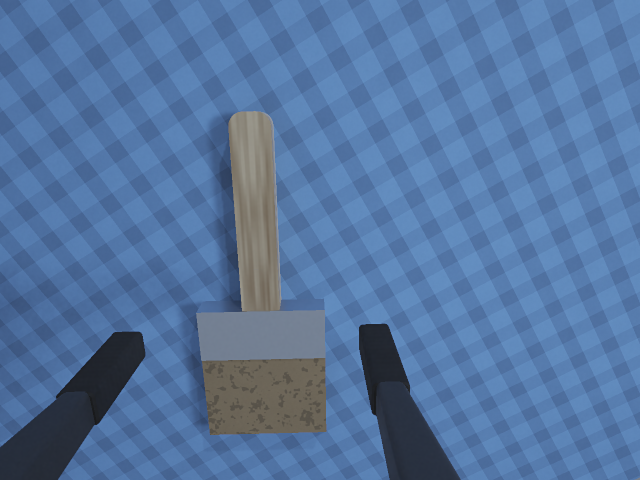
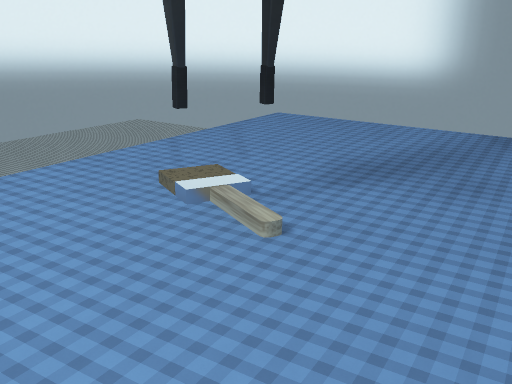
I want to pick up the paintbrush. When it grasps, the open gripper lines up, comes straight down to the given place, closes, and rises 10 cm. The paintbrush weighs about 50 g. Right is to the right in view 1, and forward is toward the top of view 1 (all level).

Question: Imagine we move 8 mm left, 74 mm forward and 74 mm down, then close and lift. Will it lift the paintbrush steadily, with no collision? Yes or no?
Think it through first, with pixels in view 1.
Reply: Open fingertips: (171, 94) and (324, 91)
Their height above the table: 10 mm
Way in: clear.
Between the pads: nothing. They close 4 mm to the side of it.
Answer: No

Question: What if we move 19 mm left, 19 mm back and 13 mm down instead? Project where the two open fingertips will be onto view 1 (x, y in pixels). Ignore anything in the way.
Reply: (110, 374) and (298, 368)

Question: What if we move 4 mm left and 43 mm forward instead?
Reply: (111, 203) and (348, 196)

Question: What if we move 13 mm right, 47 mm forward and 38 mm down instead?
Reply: (206, 171) and (386, 166)

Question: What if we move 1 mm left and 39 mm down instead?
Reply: (180, 292) and (345, 287)

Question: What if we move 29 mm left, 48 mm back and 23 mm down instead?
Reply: (106, 424) and (274, 418)

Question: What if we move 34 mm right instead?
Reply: (257, 343) and (469, 336)

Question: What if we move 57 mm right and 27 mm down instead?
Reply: (332, 303) and (507, 298)
